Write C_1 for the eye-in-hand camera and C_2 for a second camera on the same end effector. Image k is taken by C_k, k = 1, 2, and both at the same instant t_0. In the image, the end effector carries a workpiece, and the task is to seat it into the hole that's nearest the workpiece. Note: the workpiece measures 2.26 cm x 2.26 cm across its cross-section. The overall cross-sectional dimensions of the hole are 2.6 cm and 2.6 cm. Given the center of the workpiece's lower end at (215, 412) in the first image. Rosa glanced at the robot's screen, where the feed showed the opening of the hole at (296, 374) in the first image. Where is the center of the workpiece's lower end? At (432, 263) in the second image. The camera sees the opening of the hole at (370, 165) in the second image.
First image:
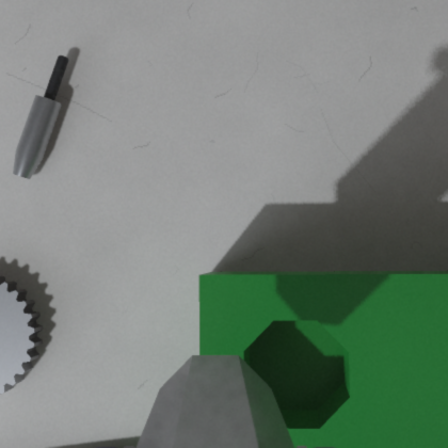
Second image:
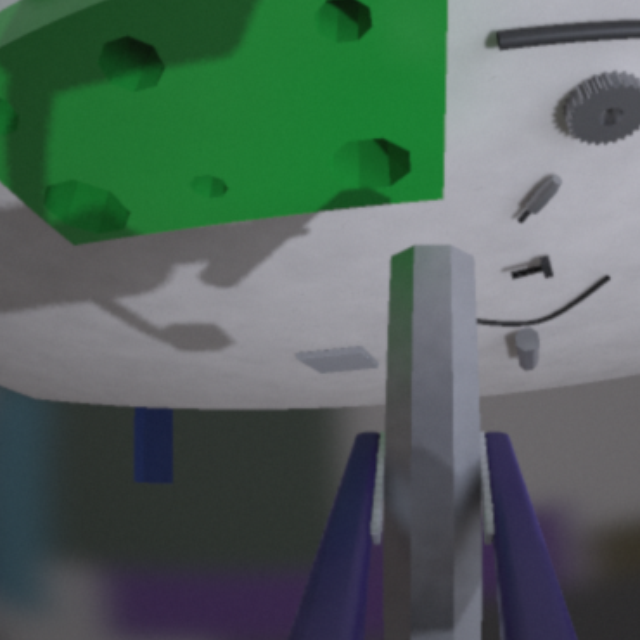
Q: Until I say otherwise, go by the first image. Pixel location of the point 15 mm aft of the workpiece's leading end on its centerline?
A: (215, 429)
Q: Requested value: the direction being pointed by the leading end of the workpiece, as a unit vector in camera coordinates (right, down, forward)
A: [0.00, 0.14, 0.99]
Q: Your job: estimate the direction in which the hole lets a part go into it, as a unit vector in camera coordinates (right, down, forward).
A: [0.10, 0.14, 0.99]
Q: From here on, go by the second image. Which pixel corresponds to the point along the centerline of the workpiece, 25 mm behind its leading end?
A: (432, 351)
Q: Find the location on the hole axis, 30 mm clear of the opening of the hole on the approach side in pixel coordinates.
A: (373, 247)
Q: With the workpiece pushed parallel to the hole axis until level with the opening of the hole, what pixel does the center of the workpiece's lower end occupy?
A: (420, 157)
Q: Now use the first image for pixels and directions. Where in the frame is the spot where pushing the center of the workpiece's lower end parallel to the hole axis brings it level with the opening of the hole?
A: (231, 381)
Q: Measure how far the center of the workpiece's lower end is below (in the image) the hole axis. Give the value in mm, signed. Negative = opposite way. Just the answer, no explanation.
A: 2
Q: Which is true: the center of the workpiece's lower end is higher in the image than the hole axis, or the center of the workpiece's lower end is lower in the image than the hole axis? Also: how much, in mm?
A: 2 mm lower
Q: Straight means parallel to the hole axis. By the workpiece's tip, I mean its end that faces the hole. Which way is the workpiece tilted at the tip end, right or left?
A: Left
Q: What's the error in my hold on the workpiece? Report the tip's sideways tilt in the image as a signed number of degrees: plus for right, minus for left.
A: -6°
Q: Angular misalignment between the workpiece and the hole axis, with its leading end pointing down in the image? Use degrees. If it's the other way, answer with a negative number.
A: 0
